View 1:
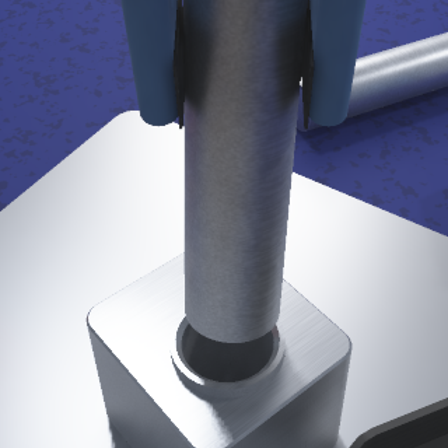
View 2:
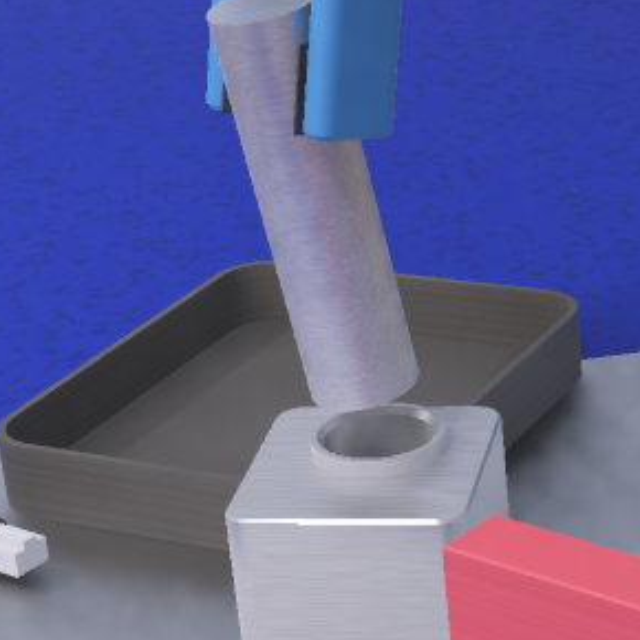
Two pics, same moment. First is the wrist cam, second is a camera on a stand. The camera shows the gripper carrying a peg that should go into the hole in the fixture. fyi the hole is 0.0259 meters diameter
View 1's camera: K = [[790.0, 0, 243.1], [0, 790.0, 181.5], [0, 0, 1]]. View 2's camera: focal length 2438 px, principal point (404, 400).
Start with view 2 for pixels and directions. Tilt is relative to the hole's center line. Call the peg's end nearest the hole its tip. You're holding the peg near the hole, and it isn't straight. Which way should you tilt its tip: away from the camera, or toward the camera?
toward

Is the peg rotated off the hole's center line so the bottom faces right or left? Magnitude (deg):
8° right

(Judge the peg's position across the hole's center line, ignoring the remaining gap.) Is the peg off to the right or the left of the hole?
It's off to the left.

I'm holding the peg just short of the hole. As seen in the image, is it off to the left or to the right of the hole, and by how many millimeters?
To the left, 2 mm
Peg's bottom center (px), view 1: (232, 307)
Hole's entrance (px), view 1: (227, 338)
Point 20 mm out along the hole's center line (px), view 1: (226, 293)
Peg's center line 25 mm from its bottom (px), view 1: (235, 234)
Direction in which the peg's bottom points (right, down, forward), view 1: [-0.04, 0.82, 0.57]
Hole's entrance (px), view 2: (378, 431)
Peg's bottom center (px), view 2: (365, 383)
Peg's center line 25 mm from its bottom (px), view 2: (340, 288)
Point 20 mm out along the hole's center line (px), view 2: (370, 352)
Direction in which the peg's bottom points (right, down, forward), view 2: [0.22, 0.86, 0.45]
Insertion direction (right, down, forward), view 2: [0.09, 0.91, 0.41]
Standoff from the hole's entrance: 12 mm
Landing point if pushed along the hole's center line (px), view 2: (370, 431)
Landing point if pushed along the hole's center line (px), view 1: (232, 335)

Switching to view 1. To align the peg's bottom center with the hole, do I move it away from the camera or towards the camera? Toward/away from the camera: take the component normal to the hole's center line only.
Towards

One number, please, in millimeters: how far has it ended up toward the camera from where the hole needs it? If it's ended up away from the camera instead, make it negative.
-1 mm

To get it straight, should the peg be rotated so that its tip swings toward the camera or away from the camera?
Away from the camera

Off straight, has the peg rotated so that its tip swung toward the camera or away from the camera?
Toward the camera
